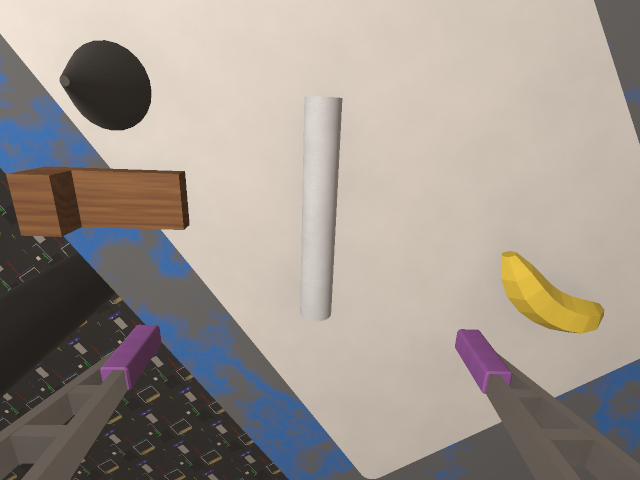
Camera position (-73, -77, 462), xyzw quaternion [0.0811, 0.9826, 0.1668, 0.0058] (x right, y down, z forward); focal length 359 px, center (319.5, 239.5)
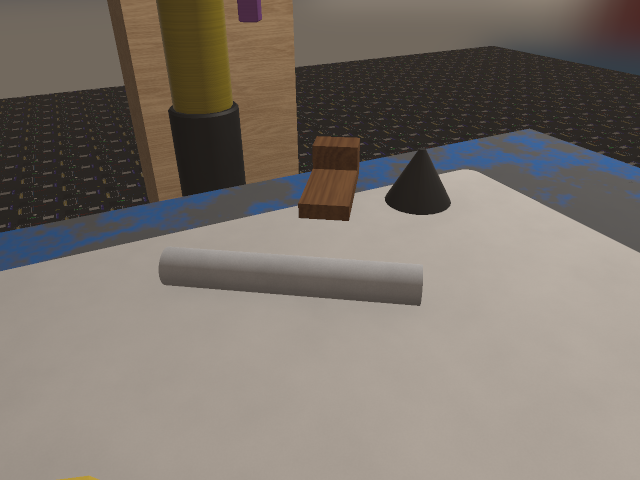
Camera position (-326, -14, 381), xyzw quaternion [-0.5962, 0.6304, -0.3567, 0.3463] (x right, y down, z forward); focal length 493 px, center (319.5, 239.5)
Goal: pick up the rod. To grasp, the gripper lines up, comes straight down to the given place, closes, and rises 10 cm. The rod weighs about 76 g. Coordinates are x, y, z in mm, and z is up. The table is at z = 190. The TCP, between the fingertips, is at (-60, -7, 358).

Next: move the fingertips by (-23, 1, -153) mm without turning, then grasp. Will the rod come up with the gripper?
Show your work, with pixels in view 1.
Open fingertips: (275, 211) and (409, 213)
Their height above the table: 14 mm
Way in: clear.
The fingers overlap it by 11 mm from their tips.
Width at the pads: 25 mm
Once gripped, the pads press on it about 10° from head-on.
Weight: about 76 g
Center of mass: (319, 216), 4 mm horizontally from the middle of where it's gripped
The pads can hold that.
Answer: Yes.

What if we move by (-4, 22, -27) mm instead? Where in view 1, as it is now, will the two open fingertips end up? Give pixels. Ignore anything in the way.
(211, 340) and (443, 343)

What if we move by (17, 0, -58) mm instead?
(175, 271) and (378, 274)

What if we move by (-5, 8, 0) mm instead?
(183, 352) and (471, 355)

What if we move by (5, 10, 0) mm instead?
(154, 361) and (441, 364)

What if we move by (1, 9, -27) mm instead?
(191, 316) and (430, 319)

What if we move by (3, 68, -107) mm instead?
(250, 328) and (396, 330)

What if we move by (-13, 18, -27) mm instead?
(228, 329) and (463, 332)

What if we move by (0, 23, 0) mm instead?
(181, 389) and (457, 392)
